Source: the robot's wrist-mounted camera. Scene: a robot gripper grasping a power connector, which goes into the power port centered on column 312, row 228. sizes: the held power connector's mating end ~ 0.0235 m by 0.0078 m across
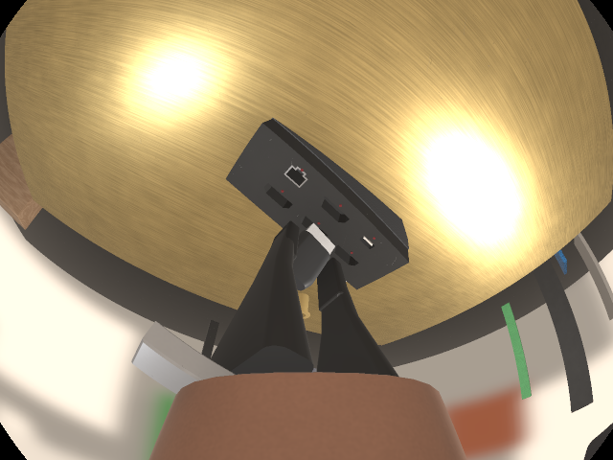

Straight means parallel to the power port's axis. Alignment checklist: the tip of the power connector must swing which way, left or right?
left

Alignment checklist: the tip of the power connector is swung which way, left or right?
right

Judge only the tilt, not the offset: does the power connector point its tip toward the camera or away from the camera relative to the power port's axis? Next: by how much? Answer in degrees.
Toward, 5°

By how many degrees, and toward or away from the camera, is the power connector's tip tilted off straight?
5 degrees, toward the camera.

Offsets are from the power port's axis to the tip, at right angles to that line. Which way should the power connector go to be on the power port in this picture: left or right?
left
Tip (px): (321,236)
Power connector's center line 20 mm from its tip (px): (308,253)
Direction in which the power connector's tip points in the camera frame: [0.48, -0.55, 0.69]
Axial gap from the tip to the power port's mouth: 5.2 mm
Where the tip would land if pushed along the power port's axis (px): (323,232)
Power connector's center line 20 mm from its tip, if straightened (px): (314,254)
